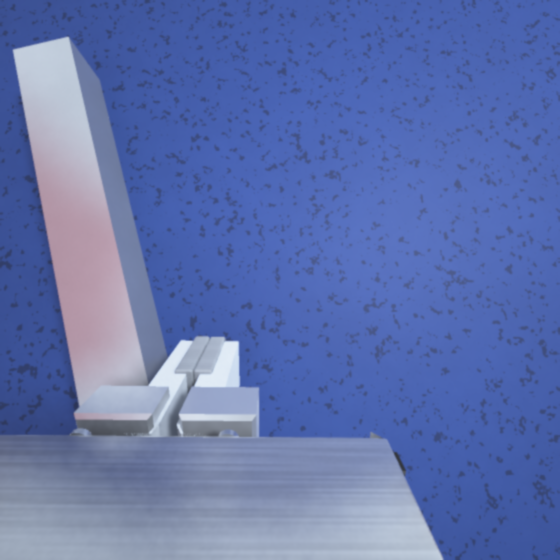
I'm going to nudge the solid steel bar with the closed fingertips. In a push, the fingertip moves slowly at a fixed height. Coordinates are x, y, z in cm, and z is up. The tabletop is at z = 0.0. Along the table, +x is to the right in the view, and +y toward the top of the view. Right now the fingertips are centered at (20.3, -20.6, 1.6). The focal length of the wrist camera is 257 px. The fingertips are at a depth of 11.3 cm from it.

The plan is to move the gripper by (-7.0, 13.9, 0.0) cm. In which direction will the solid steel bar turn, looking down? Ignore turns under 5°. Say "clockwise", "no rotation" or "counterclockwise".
no rotation

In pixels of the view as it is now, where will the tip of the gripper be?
(88, 86)
